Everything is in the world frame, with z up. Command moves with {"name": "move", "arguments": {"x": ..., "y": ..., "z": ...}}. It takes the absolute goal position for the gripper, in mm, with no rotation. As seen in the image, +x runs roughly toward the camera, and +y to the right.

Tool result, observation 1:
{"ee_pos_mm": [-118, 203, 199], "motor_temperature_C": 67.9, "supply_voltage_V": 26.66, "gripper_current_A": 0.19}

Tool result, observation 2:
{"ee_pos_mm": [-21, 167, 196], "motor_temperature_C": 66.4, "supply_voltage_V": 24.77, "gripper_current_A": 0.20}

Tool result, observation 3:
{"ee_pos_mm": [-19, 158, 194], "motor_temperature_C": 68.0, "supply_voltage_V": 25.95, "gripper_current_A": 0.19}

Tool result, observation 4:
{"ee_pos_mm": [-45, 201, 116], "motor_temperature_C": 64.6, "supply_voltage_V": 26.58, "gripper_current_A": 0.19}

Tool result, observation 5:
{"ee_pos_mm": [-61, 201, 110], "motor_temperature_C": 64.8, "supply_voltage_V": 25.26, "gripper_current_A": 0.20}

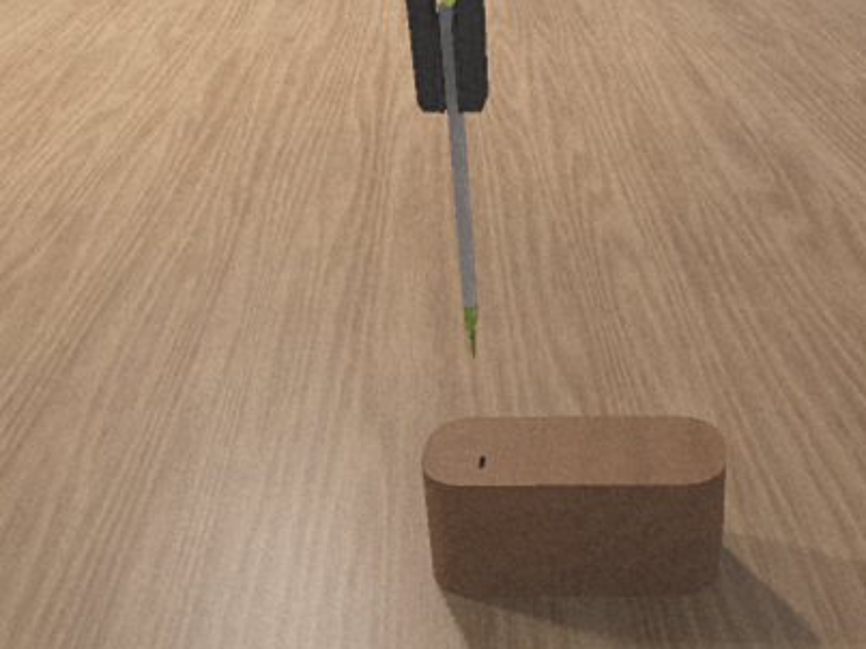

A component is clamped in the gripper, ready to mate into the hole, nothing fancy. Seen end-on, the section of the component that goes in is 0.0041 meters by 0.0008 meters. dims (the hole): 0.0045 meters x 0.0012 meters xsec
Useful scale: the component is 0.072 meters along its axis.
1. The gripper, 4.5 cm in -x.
{"name": "move", "arguments": {"x": -106, "y": 201, "z": 110}}
